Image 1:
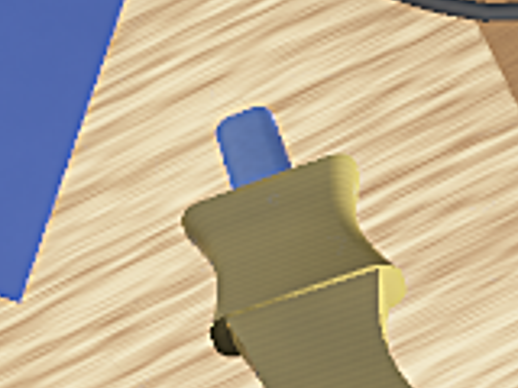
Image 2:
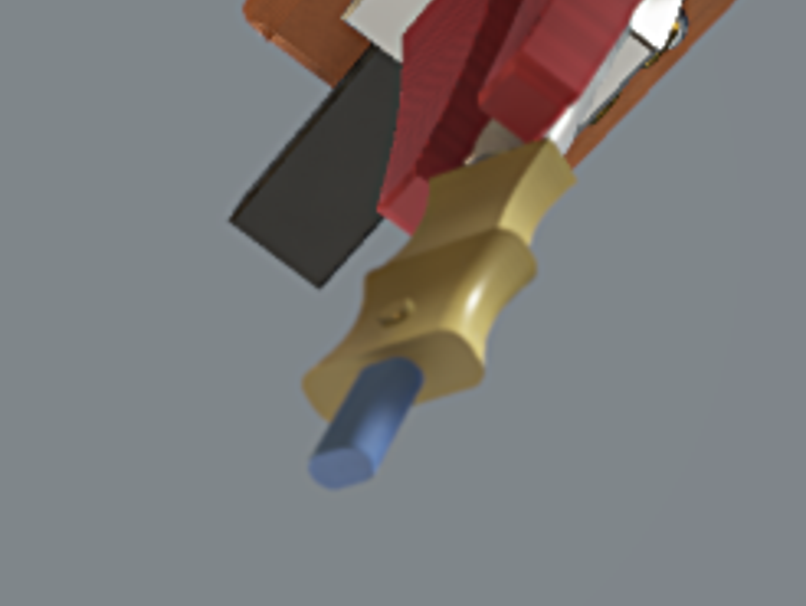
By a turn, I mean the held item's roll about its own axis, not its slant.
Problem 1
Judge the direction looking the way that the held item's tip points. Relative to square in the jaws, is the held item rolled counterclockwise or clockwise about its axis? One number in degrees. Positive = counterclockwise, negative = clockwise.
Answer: 24
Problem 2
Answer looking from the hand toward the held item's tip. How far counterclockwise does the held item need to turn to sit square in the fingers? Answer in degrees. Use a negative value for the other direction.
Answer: -24
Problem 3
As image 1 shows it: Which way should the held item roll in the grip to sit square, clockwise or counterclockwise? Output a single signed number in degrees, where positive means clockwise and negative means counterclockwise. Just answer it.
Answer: 24
